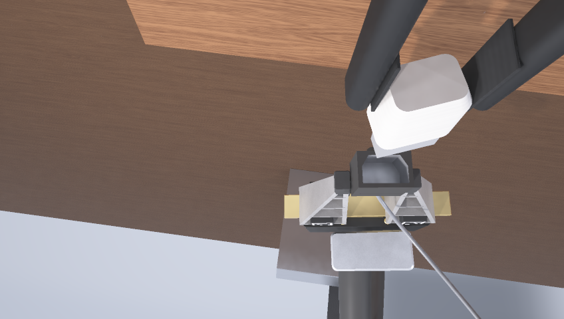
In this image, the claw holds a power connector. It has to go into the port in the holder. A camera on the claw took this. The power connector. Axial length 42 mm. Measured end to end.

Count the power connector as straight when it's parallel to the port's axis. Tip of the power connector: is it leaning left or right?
Right.
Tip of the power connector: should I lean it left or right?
Left.
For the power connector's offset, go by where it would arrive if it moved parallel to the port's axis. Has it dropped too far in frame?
No
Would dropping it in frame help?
Yes
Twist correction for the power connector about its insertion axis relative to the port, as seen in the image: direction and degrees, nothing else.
clockwise 12.6°
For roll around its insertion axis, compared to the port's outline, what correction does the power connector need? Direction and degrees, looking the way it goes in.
Clockwise 12.6°
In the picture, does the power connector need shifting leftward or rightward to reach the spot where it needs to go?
It needs shifting rightward.
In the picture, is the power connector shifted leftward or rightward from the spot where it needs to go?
It's shifted leftward.
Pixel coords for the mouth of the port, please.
(385,168)
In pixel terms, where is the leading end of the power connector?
(399,135)
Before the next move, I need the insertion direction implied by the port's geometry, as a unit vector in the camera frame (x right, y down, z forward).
[0.02, 0.25, 0.97]
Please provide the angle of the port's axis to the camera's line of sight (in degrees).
19.4 degrees
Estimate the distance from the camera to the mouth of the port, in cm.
19.4 cm
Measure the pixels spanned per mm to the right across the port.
2.0
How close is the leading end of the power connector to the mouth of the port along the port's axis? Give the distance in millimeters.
43.9 mm
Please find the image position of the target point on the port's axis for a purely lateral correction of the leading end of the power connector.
(412,141)
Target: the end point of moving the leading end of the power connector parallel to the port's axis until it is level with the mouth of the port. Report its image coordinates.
(375,163)
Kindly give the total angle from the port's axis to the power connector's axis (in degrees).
5.6 degrees
